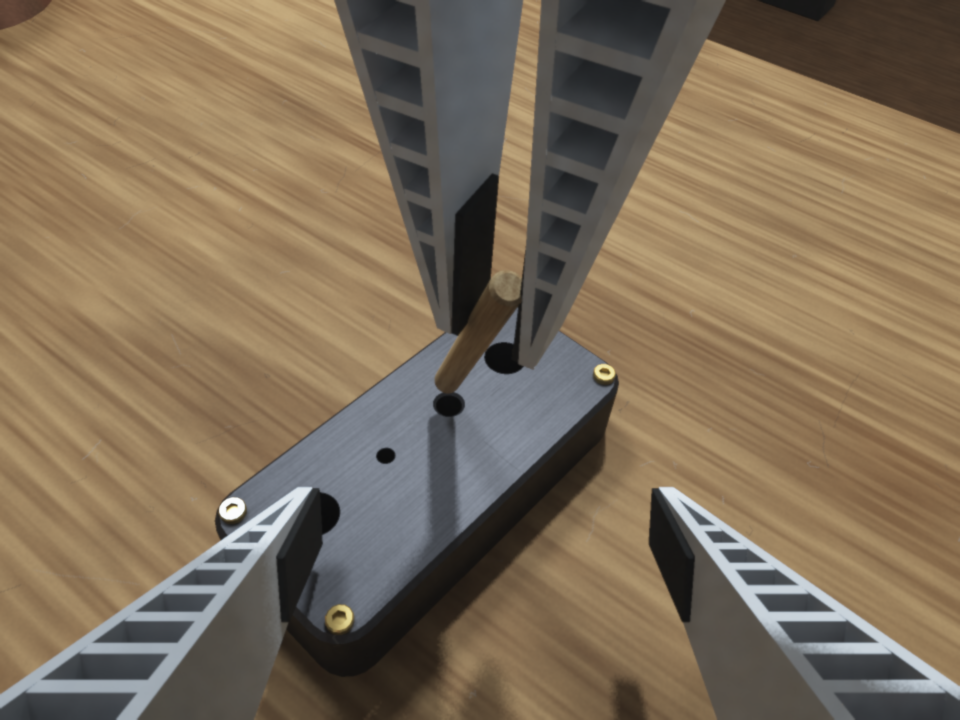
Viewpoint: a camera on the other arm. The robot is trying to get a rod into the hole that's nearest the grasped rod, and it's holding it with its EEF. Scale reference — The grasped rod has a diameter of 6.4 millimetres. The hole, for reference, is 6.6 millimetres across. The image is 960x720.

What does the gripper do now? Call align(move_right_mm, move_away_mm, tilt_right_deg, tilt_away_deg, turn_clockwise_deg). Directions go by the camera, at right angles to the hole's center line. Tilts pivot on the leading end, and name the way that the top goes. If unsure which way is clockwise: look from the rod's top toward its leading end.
align(0.7, -0.3, -9, 24, 0)

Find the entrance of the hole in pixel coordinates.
(449, 404)

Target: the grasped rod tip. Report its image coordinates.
(446, 381)

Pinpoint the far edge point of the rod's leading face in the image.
(447, 371)

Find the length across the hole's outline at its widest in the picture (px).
26

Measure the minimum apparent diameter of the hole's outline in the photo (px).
21

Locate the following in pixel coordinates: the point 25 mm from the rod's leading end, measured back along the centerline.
(466, 351)

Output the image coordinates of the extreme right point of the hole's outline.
(462, 404)

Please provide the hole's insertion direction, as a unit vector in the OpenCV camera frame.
[-0.06, 0.64, 0.76]

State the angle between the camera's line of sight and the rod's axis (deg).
17.2

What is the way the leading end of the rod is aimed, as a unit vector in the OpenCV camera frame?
[-0.21, 0.27, 0.94]

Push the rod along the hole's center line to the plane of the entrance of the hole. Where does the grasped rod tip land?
(446, 403)
